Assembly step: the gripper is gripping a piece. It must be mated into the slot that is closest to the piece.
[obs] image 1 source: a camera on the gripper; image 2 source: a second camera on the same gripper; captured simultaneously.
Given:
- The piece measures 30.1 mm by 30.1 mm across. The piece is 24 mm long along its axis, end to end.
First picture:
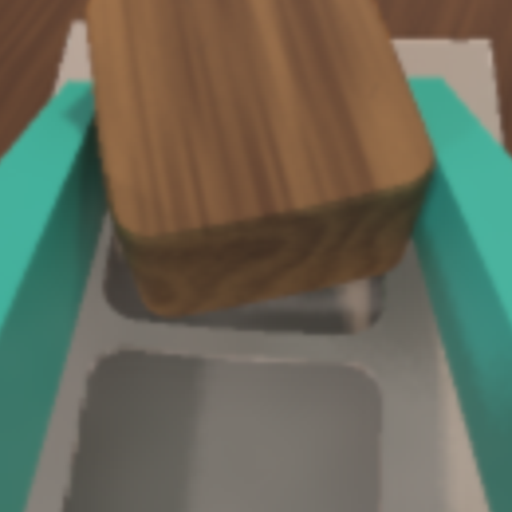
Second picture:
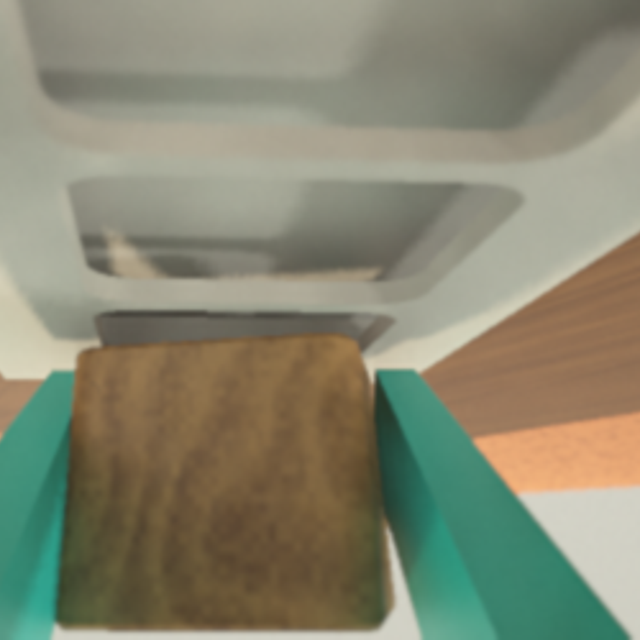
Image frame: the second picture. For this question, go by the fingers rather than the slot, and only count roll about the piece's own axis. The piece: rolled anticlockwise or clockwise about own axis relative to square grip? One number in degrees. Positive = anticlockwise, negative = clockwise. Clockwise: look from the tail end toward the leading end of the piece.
11.9
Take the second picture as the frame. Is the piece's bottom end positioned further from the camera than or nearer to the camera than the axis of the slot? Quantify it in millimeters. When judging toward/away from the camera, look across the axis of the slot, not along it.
Further, 2.1 mm
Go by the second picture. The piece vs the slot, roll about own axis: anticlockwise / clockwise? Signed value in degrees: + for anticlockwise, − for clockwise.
16.4
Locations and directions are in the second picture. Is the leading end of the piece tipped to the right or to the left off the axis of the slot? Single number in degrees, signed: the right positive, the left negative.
-0.7
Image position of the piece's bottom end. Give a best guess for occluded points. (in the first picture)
(252, 185)
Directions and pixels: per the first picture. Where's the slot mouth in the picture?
(250, 207)
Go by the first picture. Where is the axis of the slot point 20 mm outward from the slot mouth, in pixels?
(249, 127)
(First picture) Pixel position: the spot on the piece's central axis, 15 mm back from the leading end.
(250, 125)
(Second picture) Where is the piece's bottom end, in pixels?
(234, 365)
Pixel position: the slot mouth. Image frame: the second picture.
(236, 343)
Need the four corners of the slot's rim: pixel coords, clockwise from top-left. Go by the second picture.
(90, 308), (405, 313), (344, 369), (107, 367)
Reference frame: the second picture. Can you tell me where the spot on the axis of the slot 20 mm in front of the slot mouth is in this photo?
(239, 548)
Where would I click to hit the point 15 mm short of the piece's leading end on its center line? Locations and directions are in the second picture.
(238, 515)
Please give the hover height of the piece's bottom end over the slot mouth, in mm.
2.0 mm
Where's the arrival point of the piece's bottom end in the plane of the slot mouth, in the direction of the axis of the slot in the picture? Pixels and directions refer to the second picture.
(234, 347)
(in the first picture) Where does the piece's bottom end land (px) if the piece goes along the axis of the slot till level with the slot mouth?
(252, 192)
